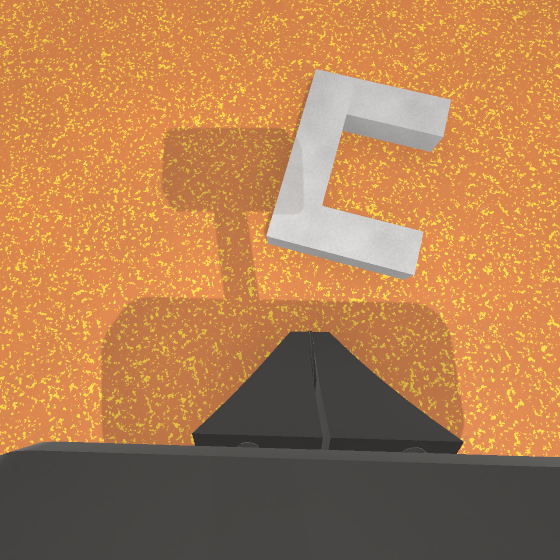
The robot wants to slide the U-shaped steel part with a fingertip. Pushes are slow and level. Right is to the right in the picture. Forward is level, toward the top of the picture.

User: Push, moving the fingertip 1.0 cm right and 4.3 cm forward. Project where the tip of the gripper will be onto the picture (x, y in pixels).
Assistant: [331, 236]

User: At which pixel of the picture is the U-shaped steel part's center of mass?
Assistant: [346, 169]

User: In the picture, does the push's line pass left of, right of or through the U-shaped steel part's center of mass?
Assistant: Through it

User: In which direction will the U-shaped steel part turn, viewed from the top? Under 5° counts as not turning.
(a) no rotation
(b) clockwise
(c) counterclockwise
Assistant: a

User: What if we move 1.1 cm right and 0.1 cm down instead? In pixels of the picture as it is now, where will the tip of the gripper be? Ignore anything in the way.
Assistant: [336, 338]
